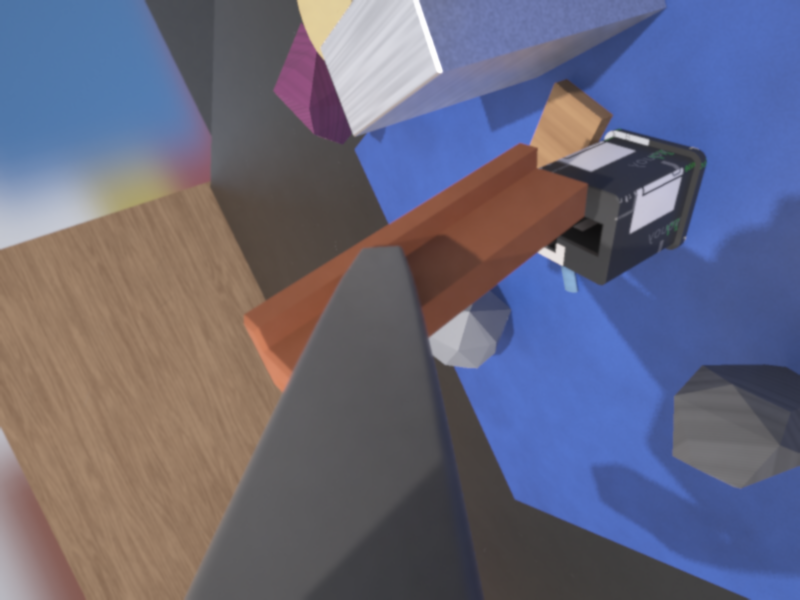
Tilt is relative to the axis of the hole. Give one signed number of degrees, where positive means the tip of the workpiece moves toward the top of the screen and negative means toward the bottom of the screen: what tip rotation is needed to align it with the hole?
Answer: -8
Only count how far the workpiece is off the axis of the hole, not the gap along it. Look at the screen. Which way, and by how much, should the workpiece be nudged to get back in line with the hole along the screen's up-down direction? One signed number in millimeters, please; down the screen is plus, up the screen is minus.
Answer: +14 mm
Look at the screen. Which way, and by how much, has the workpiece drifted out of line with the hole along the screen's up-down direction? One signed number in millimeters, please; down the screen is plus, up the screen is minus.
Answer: -14 mm
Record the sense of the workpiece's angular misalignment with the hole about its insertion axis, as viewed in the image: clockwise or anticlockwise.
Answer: clockwise
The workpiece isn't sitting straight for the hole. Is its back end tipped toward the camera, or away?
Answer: Toward
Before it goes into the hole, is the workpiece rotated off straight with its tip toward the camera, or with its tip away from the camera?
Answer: It's rotated with its tip away from the camera.
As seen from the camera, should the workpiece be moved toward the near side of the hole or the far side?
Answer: far
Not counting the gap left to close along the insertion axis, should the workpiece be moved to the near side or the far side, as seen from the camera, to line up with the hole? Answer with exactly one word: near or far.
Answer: far
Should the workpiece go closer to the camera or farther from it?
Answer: Farther
